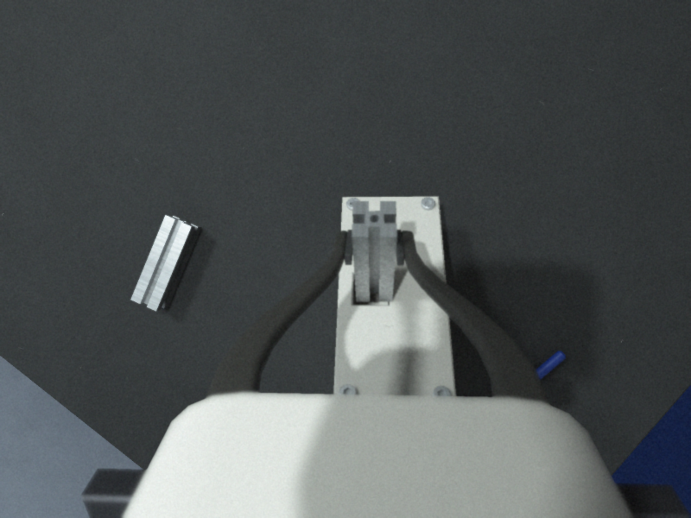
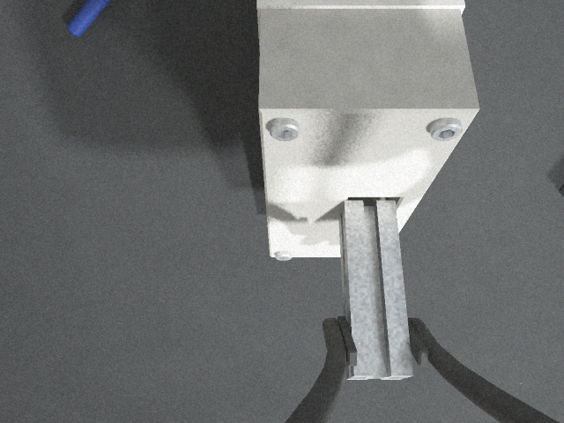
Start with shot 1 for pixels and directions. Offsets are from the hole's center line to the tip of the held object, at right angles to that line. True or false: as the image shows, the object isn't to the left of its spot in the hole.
True

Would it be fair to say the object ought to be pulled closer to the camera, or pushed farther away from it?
pulled

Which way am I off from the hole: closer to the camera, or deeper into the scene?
Deeper into the scene.
